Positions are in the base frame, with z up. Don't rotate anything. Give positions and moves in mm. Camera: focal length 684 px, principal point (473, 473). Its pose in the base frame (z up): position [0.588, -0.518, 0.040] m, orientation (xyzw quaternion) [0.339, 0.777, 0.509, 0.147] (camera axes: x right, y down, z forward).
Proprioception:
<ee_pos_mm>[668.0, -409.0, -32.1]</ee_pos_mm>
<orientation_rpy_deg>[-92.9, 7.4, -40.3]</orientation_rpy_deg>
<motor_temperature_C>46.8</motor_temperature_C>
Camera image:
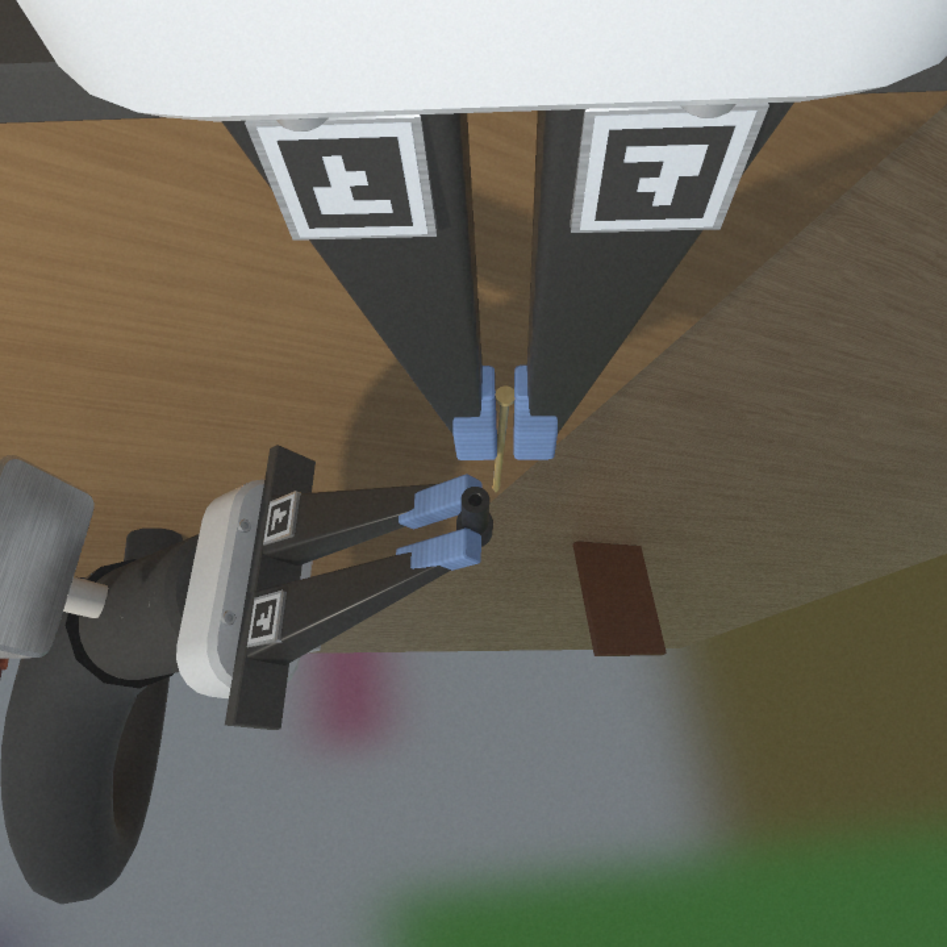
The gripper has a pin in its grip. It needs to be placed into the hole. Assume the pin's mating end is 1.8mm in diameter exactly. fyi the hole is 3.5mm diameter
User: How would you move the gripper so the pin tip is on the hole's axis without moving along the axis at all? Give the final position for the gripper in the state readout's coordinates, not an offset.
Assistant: [671.5, -412.3, -34.9]
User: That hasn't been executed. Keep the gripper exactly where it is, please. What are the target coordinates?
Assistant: [668.0, -409.0, -32.1]
